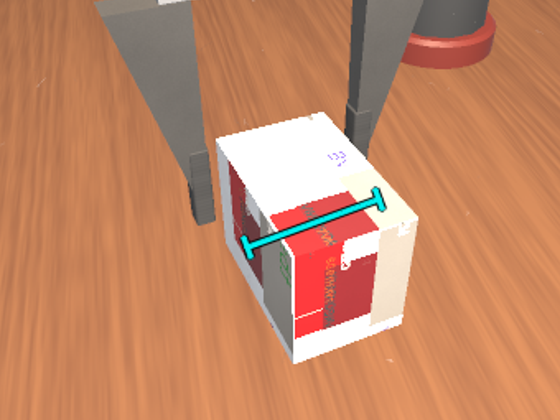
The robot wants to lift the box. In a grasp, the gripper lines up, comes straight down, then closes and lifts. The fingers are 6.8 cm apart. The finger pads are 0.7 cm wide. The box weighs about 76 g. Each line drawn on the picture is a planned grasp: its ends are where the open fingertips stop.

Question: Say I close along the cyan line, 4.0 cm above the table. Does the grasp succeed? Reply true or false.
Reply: true
